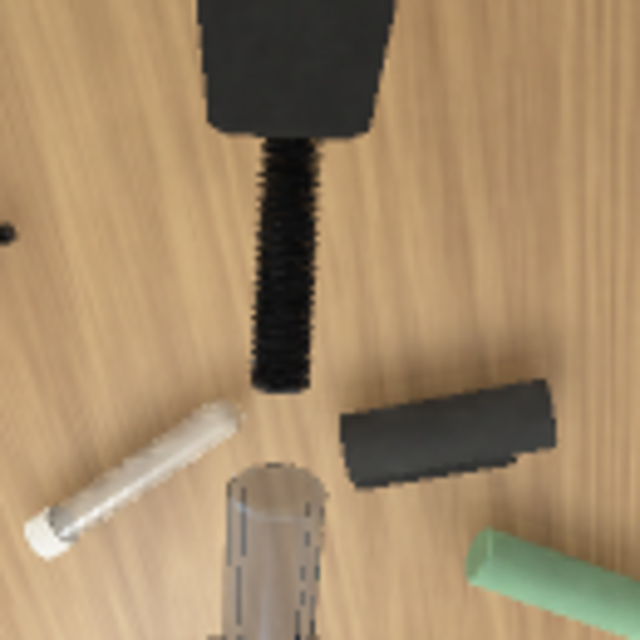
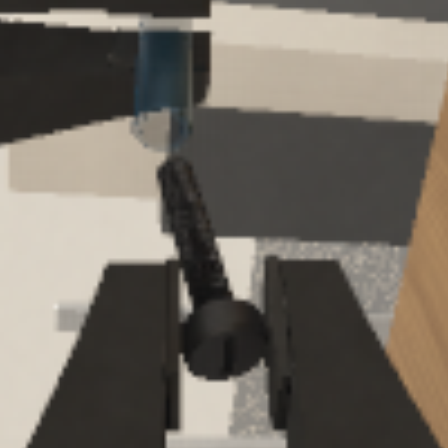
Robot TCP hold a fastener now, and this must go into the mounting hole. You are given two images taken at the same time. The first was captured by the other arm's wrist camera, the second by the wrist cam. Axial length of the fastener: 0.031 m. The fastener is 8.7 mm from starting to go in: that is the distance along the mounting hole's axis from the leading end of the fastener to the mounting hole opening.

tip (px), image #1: [279, 386]
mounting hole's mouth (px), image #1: [276, 488]
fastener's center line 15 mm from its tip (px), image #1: [289, 191]
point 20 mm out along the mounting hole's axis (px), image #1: [289, 258]
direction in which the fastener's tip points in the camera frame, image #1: [-0.05, 0.92, 0.39]
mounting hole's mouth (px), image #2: [162, 131]
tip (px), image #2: [174, 170]
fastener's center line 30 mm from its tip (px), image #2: [226, 349]
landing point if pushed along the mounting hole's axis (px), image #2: [174, 130]
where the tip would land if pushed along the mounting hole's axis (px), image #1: [274, 476]
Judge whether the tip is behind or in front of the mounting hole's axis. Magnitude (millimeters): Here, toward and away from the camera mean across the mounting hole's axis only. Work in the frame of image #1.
behind, 2 mm
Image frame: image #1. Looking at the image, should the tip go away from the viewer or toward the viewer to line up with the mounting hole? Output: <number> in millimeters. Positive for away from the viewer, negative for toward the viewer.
-2
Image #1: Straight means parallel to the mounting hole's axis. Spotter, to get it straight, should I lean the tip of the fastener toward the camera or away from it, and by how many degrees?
Away from the camera, 11°
